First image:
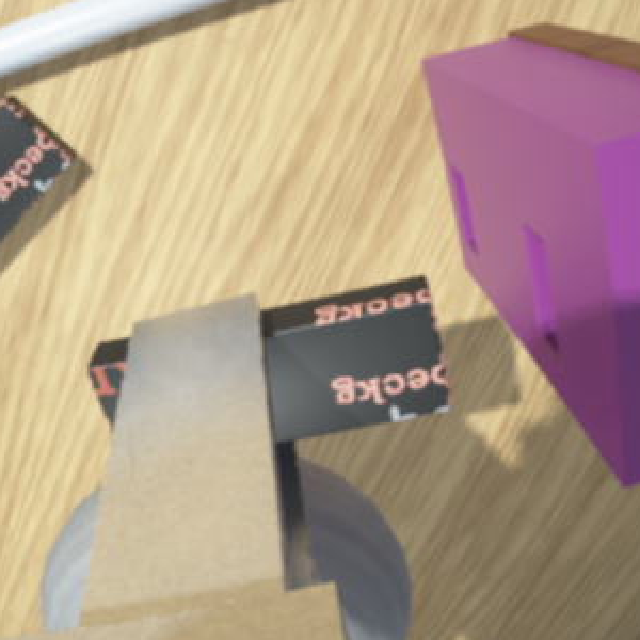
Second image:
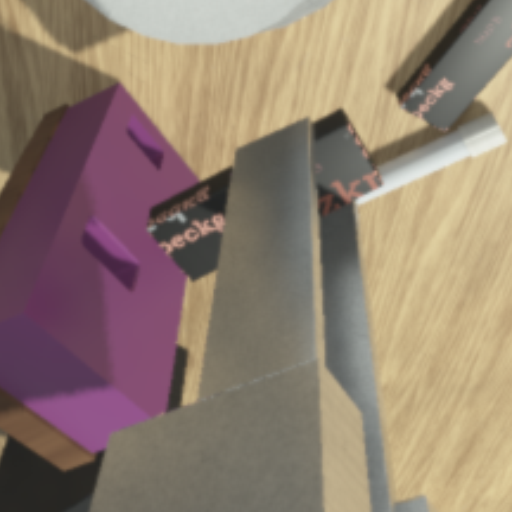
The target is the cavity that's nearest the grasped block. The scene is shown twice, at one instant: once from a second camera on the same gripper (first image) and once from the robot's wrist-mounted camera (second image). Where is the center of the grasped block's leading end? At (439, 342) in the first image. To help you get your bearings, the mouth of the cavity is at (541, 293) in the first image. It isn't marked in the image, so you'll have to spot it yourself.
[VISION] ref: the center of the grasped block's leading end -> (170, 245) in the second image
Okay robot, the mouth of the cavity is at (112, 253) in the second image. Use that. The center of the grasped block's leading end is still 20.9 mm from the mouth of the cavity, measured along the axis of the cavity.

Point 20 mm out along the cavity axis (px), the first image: (435, 324)
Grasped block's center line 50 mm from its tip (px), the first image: (156, 398)
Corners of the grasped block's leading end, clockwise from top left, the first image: (426, 276), (432, 299), (452, 406), (445, 379)
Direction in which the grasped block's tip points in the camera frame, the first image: [0.95, -0.22, -0.22]
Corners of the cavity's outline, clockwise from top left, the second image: (92, 215), (139, 264), (132, 291), (82, 242)
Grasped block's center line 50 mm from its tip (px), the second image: (334, 161)
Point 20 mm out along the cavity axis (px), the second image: (171, 228)
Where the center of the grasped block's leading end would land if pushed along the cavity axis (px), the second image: (106, 272)
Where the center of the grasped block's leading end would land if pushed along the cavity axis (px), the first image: (555, 308)
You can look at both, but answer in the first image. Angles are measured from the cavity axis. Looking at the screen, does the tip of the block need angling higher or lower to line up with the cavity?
Higher
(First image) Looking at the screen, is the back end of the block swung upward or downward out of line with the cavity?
upward
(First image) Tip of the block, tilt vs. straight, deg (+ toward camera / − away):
6°
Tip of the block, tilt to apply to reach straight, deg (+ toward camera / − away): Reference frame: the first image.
-6°
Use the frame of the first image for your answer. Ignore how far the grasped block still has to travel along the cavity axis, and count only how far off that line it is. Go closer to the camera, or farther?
Farther.
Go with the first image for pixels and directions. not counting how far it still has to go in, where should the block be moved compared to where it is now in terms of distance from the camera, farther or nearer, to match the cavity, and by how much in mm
farther, 6 mm
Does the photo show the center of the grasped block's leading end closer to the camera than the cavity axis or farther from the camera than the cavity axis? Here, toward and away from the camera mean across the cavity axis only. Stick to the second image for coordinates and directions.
Closer
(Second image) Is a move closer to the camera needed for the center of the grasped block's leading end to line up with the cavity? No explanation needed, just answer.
No
